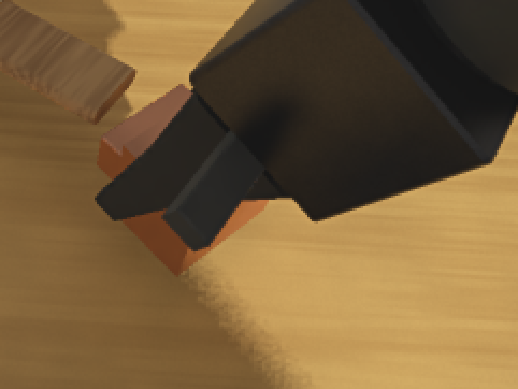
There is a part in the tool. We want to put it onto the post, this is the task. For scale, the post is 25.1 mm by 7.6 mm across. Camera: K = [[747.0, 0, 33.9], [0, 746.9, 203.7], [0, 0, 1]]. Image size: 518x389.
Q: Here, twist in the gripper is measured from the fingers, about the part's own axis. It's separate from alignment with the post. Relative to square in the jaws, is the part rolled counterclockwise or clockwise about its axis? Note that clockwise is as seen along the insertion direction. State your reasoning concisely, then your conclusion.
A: Across its leading end, its midline runs from (98, 151) to (178, 98)
Square in the fingers, that would run from (98, 148) to (177, 101)
So it's rolled about 5° counterclockwise
Answer: counterclockwise
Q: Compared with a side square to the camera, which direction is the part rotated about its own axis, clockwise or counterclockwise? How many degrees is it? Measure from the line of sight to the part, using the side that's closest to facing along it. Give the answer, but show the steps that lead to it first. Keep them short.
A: Across its leading end, its midline runs from (98, 151) to (178, 98)
Square to the camera, that would run from (101, 163) to (177, 83)
So it's rolled about 32° clockwise
Answer: 32° clockwise
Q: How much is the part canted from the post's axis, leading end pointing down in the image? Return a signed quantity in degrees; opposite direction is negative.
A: -12
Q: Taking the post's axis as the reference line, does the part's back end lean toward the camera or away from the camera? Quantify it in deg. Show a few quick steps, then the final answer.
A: If it were straight, the part would be seen about 76° from end-on
It's seen about 68° from end-on
Its back end leans 76 - 68 = 8° toward the camera, so its leading end points away from the camera
Answer: 8° toward
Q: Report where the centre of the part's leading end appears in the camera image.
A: (139, 124)
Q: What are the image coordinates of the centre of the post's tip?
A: (115, 96)
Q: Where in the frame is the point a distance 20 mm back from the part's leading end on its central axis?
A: (184, 166)
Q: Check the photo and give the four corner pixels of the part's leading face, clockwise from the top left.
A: (100, 135), (182, 81), (173, 114), (95, 166)
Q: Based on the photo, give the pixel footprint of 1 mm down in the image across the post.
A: 3.2
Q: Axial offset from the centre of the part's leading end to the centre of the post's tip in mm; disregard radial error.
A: 13.0 mm
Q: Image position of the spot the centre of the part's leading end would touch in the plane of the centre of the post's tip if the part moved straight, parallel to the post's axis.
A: (104, 104)
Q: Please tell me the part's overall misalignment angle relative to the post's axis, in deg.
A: 15
